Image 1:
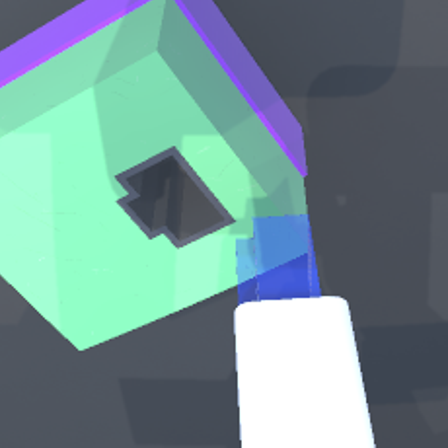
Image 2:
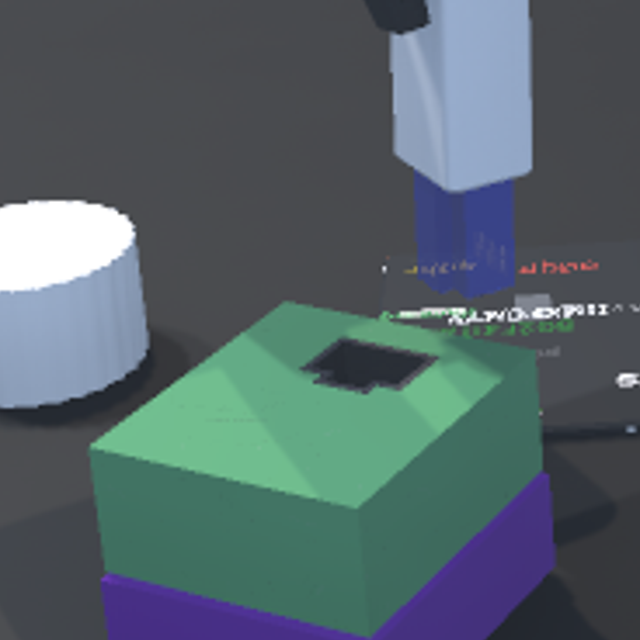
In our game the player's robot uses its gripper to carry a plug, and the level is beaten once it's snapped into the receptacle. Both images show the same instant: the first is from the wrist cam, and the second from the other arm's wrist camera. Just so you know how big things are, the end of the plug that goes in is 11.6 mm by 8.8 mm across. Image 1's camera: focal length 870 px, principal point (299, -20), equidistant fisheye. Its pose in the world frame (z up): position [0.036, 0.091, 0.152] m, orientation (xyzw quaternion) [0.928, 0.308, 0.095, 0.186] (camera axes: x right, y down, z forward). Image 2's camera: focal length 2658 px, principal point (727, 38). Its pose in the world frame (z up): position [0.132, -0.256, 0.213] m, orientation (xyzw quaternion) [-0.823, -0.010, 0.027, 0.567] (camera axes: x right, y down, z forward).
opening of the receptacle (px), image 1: (175, 199)

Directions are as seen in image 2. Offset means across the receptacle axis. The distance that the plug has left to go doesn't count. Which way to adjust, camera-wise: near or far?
Near.

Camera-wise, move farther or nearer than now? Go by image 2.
Nearer
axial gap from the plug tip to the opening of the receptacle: 8 mm
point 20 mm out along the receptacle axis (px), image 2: (356, 214)

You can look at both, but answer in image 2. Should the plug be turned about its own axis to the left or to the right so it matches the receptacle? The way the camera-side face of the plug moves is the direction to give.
right

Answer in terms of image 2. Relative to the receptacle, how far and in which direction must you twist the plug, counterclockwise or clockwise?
Twist it 30° counterclockwise.
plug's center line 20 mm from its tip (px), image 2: (462, 126)
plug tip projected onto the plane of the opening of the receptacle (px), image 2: (472, 337)

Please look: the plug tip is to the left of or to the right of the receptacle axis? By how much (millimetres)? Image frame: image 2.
13 mm right
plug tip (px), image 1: (281, 249)
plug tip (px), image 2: (467, 276)
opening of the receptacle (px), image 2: (370, 363)
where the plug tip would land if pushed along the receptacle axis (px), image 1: (278, 207)
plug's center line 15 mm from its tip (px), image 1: (291, 341)
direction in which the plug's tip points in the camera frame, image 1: [-0.09, -0.43, 0.90]
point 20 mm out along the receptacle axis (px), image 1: (166, 309)

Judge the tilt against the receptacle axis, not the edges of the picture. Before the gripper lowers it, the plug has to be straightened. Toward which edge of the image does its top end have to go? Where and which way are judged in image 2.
Left

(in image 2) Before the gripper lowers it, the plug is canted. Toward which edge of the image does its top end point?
Right
